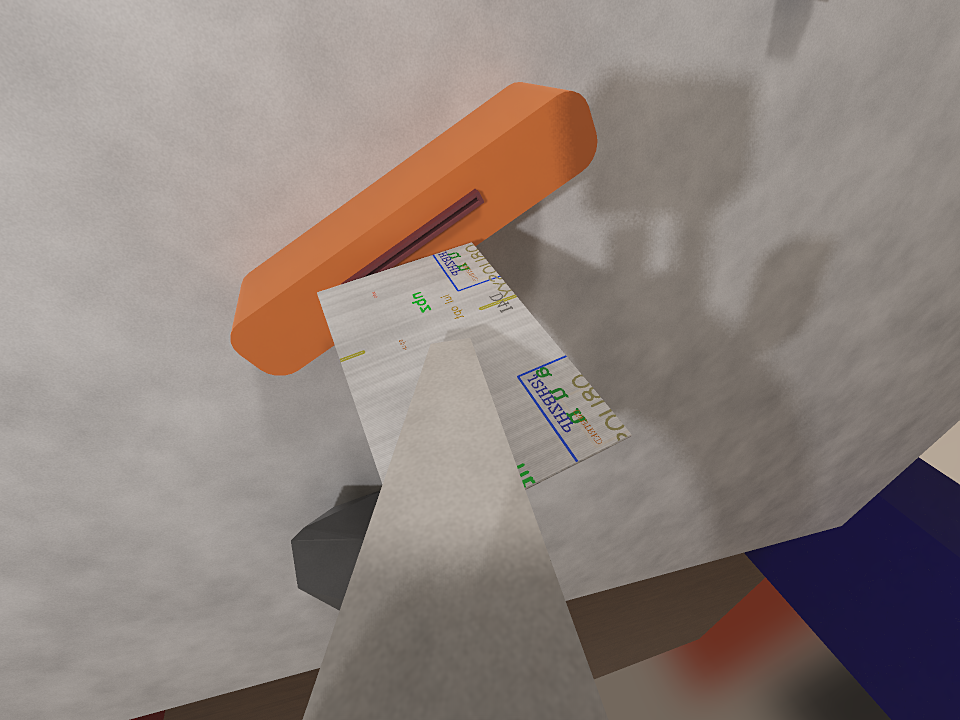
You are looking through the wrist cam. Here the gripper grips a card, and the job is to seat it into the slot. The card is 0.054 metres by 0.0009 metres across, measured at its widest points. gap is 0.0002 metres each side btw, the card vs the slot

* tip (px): (398, 266)
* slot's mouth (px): (413, 245)
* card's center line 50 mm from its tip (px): (458, 370)
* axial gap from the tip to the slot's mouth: 8.1 mm
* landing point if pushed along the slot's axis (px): (393, 257)

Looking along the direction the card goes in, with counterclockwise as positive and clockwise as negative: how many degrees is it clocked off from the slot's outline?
-21°

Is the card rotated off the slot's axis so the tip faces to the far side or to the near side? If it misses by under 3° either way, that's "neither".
near side
